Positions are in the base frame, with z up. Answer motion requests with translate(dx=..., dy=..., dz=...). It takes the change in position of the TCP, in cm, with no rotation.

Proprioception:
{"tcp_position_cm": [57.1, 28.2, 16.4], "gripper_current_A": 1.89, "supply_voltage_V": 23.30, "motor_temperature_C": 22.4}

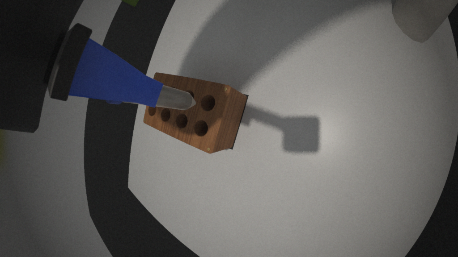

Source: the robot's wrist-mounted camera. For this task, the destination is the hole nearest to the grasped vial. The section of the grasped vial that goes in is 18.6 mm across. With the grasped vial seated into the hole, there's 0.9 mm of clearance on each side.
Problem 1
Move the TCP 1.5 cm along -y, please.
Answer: translate(dx=0.0, dy=-1.5, dz=0.0)
